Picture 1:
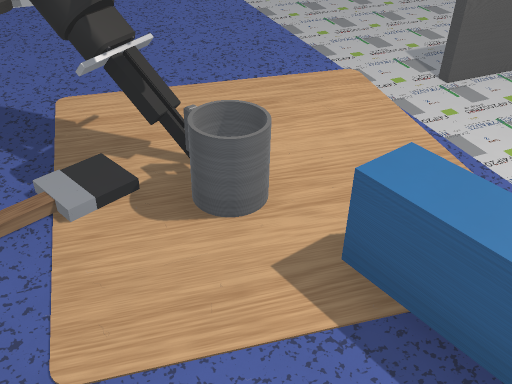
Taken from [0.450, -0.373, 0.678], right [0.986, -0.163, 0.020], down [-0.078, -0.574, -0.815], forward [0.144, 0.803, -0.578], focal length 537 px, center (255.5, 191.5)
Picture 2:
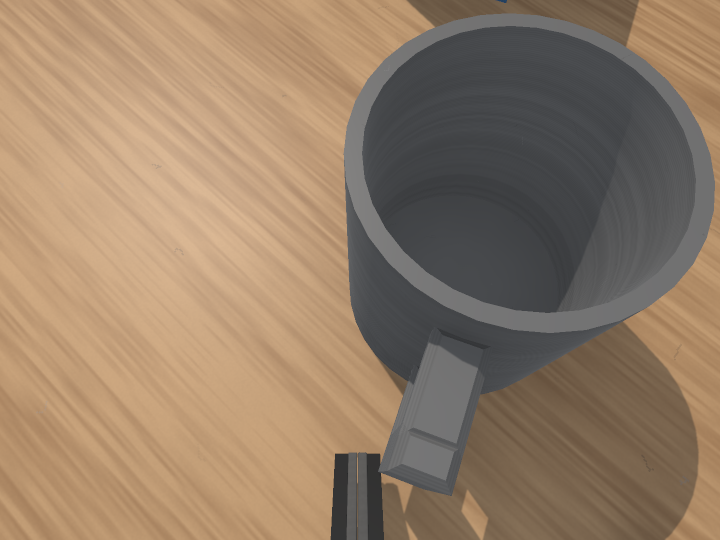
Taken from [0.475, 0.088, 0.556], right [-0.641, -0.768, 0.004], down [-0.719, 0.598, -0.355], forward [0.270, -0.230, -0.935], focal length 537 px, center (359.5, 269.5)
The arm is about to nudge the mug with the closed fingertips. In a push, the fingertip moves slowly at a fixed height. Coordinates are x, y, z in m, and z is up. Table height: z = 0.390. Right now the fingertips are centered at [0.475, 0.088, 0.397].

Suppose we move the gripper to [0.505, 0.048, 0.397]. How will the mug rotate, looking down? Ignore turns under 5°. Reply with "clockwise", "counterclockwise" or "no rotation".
clockwise

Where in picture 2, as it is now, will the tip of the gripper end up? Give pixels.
[396, 305]

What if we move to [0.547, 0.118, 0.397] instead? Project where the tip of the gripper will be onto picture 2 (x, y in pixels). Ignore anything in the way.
[128, 343]
